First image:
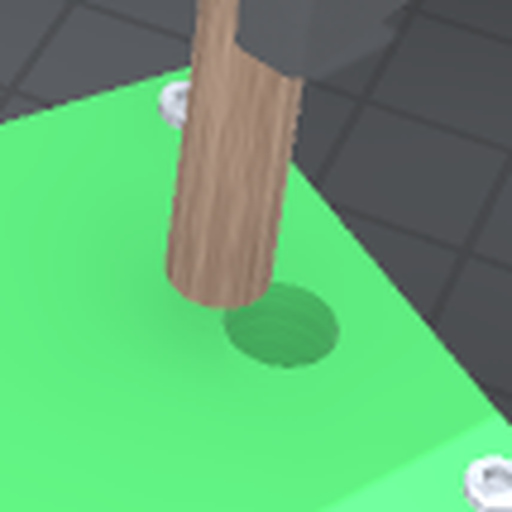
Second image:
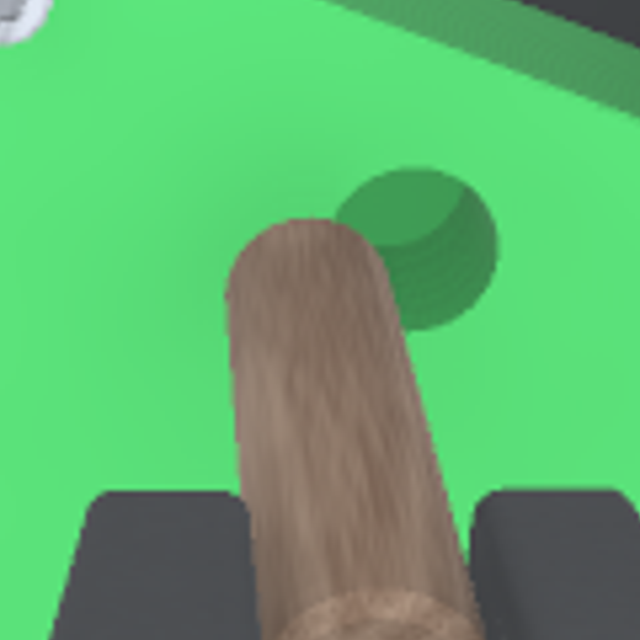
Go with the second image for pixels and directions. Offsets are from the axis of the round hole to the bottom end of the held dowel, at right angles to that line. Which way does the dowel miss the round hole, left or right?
left
